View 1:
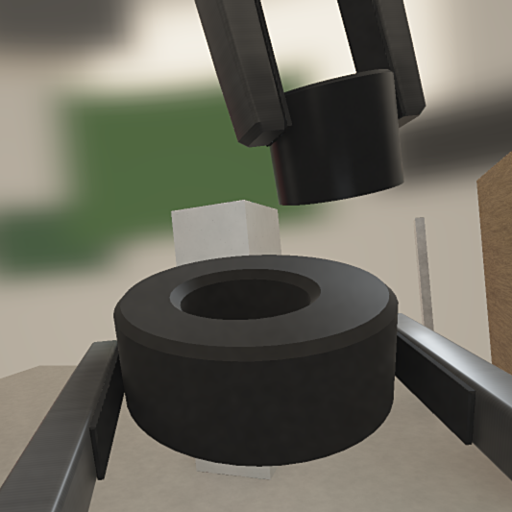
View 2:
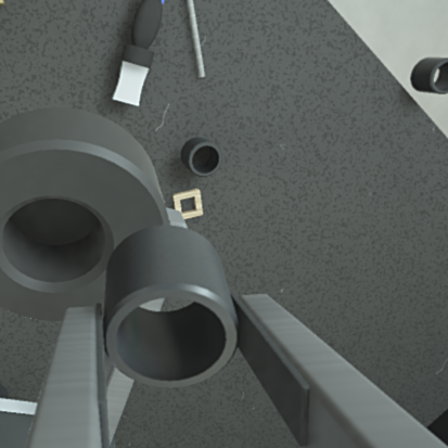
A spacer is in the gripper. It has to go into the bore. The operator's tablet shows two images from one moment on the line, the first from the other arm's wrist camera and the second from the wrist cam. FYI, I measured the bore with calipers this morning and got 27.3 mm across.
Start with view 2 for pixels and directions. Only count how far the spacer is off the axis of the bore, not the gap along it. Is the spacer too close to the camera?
Yes.

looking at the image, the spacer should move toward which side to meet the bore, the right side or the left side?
the left side

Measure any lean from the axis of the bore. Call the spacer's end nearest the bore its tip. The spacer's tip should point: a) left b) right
a

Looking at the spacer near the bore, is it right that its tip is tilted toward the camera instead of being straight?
No
